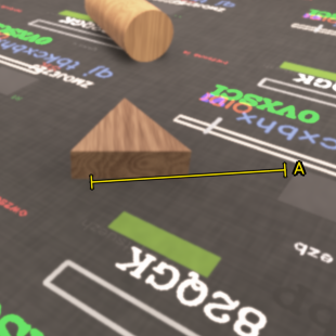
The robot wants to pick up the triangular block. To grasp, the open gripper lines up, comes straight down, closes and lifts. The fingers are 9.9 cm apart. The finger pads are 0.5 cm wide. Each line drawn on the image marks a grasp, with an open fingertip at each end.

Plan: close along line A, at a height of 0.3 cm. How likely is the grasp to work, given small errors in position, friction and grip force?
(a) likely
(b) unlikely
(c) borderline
b
